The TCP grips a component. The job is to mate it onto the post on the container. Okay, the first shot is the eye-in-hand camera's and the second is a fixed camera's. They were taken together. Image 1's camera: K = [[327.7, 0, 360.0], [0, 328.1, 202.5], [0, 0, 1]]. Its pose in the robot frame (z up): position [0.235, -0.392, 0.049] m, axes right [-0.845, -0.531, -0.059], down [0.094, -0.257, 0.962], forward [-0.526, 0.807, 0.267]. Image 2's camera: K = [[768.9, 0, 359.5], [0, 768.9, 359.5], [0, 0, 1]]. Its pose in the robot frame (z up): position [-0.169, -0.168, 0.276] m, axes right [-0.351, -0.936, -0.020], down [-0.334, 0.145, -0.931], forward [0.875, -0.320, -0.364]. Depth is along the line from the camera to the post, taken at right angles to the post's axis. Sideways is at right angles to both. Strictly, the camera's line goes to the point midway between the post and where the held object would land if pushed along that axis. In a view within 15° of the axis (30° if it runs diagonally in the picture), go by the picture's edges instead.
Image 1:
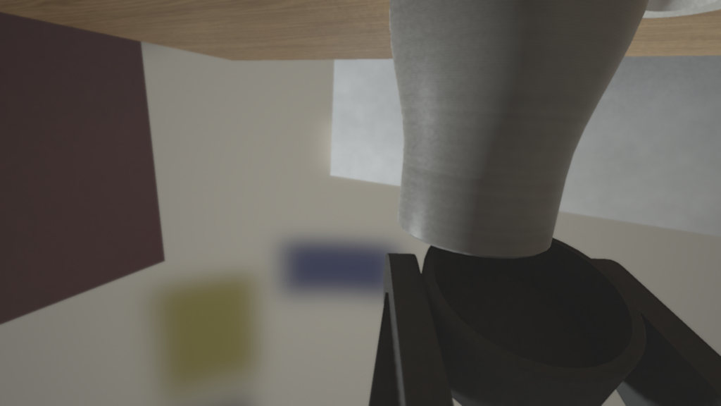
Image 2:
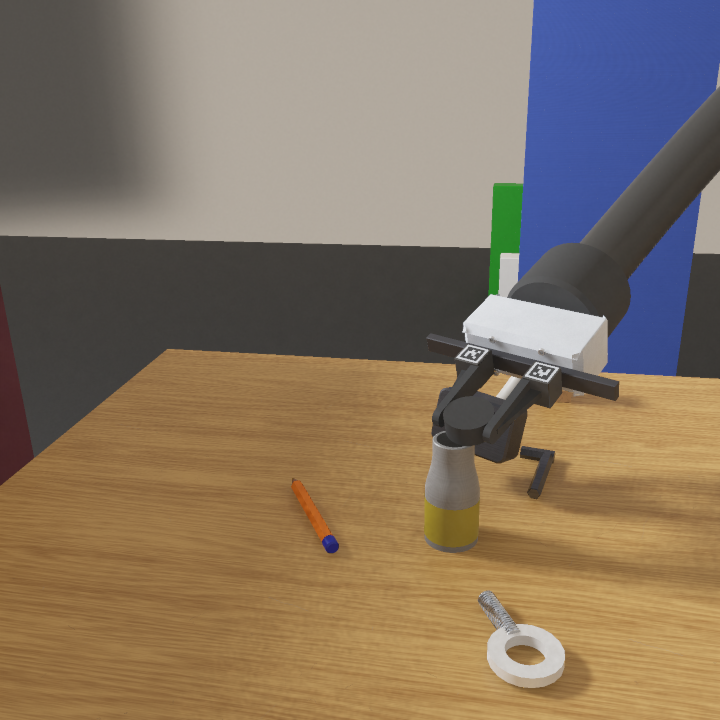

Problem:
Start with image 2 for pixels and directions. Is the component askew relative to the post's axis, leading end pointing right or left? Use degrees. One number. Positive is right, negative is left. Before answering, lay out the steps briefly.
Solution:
Leading end at (470, 429)
10 mm back along its center line: (469, 416)
If it were straight, that would be at (471, 413)
The difference has a component of 2.3 px left
At about 1.73 px/mm, that's 2.3 / 1.73 = 1.3 mm
Its back end leans asin(1.3 / 10) = 7° that way, so its leading end points right
Answer: 7

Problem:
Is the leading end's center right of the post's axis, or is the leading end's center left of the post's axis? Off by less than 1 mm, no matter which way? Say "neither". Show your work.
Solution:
Leading end at (470, 429), post at (453, 439)
Gap along the axis ≈ 4.4 mm
Pushed straight on, it lands at (470, 435)
Its miss has a component of 16.7 px right
Scale that way ≈ 1.71 px/mm
Offset = 16.7 / 1.71 = 9.8 mm
Answer: Right

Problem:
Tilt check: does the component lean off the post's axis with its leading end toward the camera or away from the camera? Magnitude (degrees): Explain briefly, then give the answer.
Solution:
If it were straight, the component would be seen about 64° from end-on
It's seen about 48° from end-on
Its back end leans 64 - 48 = 16° toward the camera, so its leading end points away from the camera
Answer: 16° away

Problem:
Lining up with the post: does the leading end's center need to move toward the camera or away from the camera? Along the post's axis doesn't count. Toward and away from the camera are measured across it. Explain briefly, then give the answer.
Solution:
Leading end at (470, 429), post at (453, 439)
Gap along the axis ≈ 4.4 mm
Pushed straight on, it lands at (470, 435)
Its miss has a component of 4.3 px away from the camera
Scale that way ≈ 0.77 px/mm
Offset = 4.3 / 0.77 = 5.6 mm
Answer: Toward
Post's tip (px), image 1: (469, 228)
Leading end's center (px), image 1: (524, 281)
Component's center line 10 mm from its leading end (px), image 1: (505, 325)
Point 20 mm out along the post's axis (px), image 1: (453, 328)
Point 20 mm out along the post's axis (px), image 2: (454, 408)
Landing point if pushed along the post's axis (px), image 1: (530, 254)
